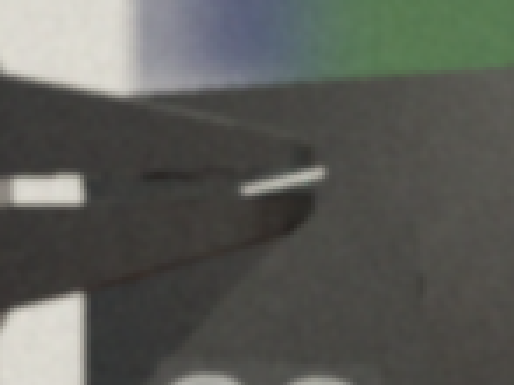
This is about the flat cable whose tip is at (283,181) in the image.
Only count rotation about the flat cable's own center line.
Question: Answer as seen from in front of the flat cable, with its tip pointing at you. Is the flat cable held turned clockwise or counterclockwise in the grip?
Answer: Counterclockwise
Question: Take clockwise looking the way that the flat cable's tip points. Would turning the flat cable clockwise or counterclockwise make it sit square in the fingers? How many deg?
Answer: Counterclockwise, 12 deg
